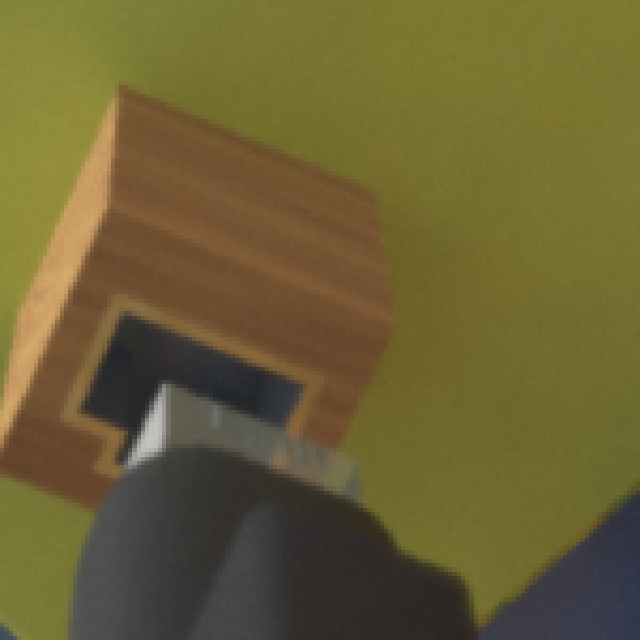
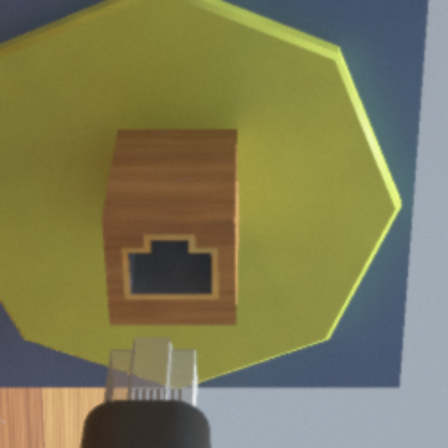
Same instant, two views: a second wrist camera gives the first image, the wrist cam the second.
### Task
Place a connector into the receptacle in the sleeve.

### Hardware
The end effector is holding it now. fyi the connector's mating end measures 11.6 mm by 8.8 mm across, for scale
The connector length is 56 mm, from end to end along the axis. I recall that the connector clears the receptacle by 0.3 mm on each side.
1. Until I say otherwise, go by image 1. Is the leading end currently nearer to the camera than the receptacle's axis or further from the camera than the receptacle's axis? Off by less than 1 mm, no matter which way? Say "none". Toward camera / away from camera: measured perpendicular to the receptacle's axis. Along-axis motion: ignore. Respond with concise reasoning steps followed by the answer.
Image 1: leading end at [238, 470], receptacle at [191, 398]
Image 2: leading end at [154, 367], receptacle at [170, 273]
Let g be the gap along the axis, d the offset away from image 1's camera, and s the offset to the right in image 1
s ≈ 2.7 mm
In image 1 it looks 4.0 mm out along the axis: 0.35 g + 0.94 d - 0.02 s = 4.0
In image 2 it looks 13.2 mm out along the axis: 0.54 g - 0.73 d + 0.42 s = 13.2
Solving: g = 18.7 mm, d = -2.7 mm
Answer: nearer
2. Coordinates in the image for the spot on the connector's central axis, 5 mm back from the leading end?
[238, 504]
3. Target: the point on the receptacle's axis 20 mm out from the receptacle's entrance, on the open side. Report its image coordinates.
[189, 523]
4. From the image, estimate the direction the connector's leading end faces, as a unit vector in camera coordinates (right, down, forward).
[0.00, -0.28, 0.96]
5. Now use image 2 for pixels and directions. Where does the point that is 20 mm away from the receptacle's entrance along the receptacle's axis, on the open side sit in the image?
[163, 352]
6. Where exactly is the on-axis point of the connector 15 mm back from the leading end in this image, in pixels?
[147, 436]
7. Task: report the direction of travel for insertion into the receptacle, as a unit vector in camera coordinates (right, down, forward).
[0.01, -0.59, 0.81]
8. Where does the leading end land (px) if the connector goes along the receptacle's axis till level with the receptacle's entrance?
[161, 293]
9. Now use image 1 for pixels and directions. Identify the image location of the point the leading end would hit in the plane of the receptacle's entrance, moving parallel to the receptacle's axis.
[236, 357]
